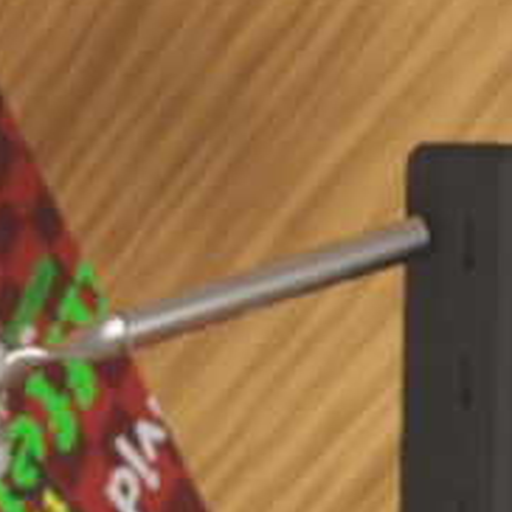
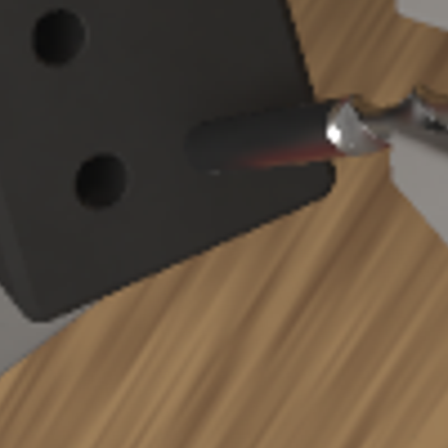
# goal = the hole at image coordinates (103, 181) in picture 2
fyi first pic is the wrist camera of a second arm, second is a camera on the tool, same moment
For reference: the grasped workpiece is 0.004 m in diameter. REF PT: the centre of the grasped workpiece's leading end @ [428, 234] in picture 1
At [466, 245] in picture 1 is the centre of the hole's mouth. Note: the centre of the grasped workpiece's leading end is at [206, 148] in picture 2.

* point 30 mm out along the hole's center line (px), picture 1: [125, 247]
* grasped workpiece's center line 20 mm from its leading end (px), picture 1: [223, 299]
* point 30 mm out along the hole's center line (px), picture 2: [245, 317]
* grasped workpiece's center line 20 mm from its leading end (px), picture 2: [305, 133]
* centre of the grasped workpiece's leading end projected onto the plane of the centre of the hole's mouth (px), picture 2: [203, 145]
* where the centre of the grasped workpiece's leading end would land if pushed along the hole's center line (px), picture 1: [434, 234]
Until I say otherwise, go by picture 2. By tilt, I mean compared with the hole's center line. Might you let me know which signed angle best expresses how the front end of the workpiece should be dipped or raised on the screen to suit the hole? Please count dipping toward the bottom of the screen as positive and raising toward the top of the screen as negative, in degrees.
-19°
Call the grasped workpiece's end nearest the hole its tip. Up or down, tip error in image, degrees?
Down 19°
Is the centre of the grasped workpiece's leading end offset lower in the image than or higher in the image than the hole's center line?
higher
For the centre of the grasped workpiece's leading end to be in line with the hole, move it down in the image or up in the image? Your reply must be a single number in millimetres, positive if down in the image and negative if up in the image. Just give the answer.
2
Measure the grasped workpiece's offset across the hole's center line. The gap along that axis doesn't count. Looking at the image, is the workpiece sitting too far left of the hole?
No
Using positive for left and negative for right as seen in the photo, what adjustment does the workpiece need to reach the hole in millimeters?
+8 mm
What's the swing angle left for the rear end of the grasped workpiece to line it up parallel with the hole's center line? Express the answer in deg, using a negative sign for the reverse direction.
1
